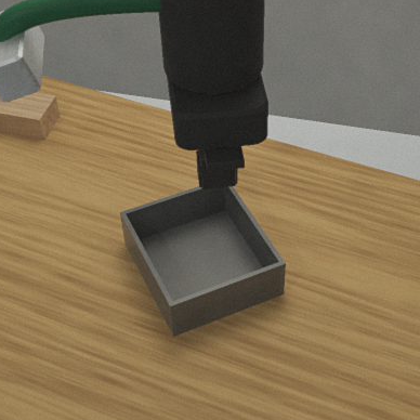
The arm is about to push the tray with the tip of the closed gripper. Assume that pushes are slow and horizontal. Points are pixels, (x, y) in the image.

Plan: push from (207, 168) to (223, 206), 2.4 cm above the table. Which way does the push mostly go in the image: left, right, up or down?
down

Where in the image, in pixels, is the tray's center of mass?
(201, 257)

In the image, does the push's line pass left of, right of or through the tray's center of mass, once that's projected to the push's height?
Right of it

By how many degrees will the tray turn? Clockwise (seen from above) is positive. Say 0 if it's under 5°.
14
